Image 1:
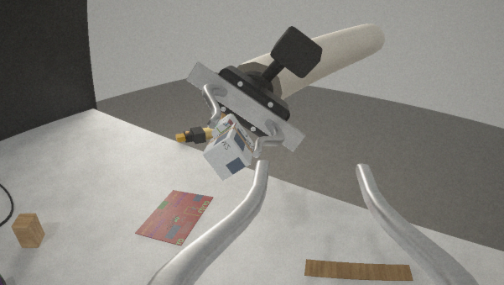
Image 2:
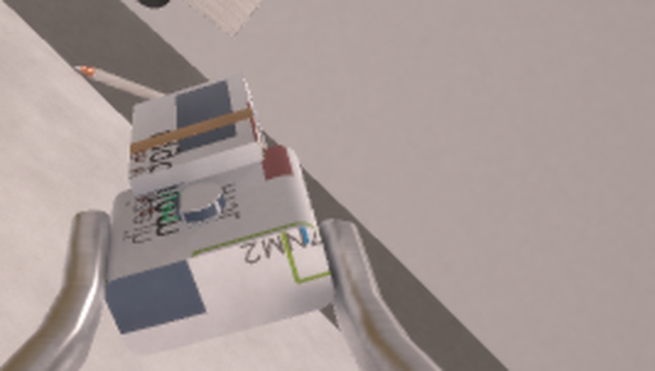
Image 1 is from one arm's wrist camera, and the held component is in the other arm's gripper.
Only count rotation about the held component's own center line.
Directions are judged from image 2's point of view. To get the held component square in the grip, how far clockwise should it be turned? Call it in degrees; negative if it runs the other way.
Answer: +21.4
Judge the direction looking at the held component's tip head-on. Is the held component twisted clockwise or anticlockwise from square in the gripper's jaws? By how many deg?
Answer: 21.4° clockwise
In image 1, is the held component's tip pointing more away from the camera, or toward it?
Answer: toward
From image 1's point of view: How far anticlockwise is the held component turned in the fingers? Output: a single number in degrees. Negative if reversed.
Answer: -21.4
